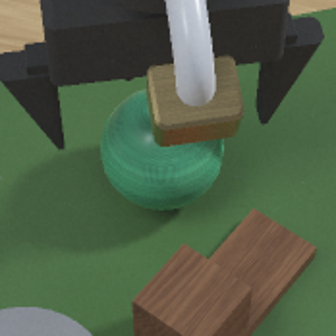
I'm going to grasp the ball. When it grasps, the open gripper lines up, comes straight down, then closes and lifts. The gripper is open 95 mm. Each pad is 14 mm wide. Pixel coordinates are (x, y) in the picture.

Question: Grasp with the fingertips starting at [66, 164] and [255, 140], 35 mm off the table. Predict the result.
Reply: It's held firmly, and lifts cleanly.
